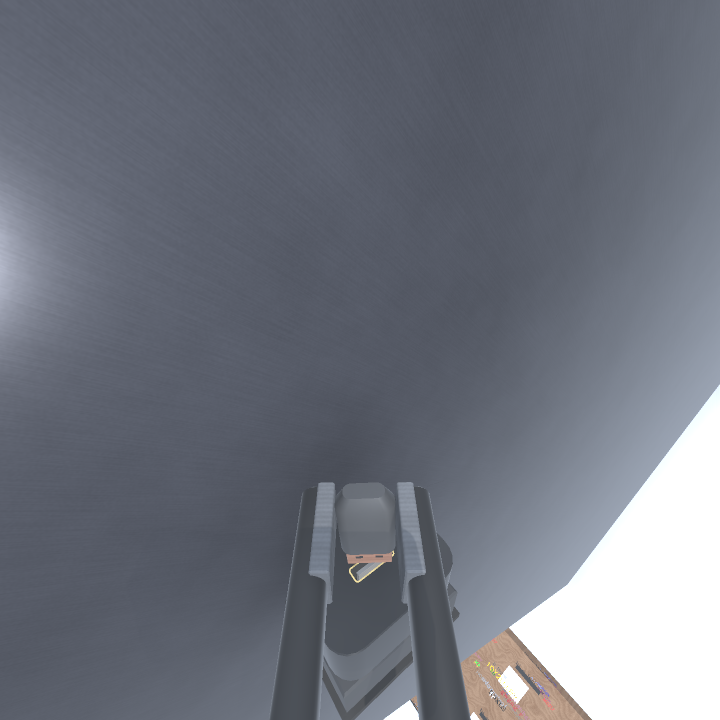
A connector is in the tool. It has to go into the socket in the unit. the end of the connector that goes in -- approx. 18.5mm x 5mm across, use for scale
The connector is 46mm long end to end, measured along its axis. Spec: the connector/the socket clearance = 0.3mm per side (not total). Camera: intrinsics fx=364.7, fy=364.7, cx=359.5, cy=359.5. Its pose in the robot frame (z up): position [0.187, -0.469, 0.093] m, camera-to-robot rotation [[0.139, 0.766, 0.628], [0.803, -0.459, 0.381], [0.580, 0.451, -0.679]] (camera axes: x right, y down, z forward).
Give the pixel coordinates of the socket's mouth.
(371, 561)
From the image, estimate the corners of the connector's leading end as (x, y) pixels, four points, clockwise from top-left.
(347, 551), (391, 550), (392, 562), (347, 563)
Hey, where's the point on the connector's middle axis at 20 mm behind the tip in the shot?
(367, 531)
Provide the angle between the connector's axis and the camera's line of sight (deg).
26°
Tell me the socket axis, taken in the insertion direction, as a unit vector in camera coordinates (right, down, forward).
[0.03, 0.82, 0.57]
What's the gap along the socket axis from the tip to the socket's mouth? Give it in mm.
1.6 mm
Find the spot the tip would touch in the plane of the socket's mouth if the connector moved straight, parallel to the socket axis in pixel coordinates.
(369, 558)
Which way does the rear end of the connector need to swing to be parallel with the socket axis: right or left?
right
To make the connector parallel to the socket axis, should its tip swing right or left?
left
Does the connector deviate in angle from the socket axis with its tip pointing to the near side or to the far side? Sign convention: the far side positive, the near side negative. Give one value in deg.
1
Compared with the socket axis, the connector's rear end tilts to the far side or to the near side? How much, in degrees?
near side, 1°
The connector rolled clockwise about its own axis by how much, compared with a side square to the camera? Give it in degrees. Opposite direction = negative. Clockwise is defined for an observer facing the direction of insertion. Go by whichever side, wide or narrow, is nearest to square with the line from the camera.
4
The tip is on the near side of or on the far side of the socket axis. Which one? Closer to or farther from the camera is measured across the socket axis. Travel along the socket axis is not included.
far side
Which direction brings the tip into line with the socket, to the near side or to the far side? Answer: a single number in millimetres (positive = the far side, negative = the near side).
-1.3
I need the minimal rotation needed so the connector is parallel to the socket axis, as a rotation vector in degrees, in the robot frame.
[0, 1, -2]
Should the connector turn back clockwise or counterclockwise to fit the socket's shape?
counterclockwise
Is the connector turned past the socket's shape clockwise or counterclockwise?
clockwise
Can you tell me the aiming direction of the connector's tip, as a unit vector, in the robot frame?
[0.99, -0.10, 0.01]
